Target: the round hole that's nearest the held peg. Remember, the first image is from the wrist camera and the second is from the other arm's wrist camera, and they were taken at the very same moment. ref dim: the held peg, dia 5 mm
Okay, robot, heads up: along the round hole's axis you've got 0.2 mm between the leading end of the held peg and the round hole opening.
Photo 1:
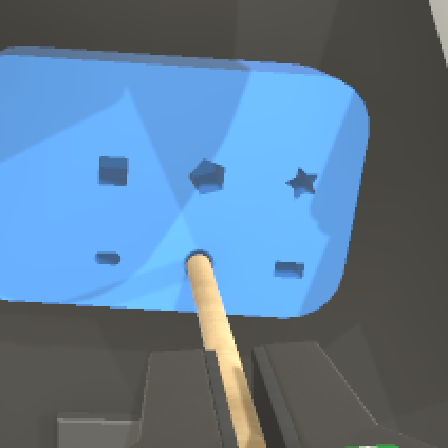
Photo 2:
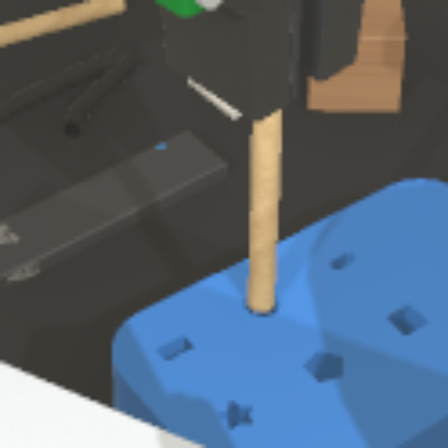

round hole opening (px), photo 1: (198, 264)

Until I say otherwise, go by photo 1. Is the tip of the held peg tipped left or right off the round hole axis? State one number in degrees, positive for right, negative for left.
0
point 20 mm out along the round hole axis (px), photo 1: (208, 302)
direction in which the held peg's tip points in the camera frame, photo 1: [0.01, -0.35, 0.94]
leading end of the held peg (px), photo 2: (261, 302)
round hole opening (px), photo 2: (261, 303)
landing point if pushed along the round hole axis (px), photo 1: (198, 265)

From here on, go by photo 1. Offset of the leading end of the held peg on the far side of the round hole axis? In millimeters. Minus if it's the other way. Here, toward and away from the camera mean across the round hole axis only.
0
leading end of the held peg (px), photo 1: (198, 265)
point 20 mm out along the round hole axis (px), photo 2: (265, 224)
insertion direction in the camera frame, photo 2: [0.04, 0.78, 0.62]
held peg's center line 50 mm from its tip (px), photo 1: (230, 386)
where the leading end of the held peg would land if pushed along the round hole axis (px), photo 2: (261, 303)
